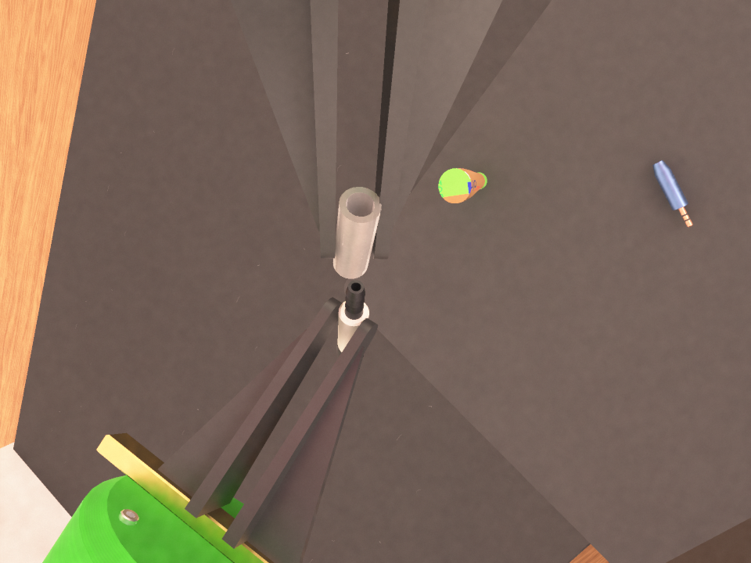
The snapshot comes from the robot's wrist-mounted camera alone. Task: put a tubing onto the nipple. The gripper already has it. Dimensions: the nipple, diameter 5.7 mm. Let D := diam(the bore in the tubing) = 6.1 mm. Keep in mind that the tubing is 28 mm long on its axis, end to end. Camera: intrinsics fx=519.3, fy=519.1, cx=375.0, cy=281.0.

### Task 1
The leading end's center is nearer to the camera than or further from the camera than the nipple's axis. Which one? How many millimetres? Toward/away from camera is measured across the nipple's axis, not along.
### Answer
0.0 mm
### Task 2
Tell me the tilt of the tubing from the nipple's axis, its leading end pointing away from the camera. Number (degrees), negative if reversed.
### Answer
5
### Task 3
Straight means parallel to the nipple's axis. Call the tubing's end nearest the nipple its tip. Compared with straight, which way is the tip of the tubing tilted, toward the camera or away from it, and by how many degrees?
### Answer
Away from the camera, 5°
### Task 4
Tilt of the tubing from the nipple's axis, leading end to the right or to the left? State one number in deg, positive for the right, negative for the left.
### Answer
-3
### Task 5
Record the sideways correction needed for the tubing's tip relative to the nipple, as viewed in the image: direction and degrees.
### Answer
Right, 3°
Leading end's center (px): [350, 263]
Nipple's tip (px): [356, 286]
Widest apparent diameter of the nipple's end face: 16 px
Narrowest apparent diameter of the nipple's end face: 14 px
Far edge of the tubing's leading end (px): [351, 248]
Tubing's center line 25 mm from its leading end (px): [359, 211]
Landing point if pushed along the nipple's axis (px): [349, 286]
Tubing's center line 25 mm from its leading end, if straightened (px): [354, 202]
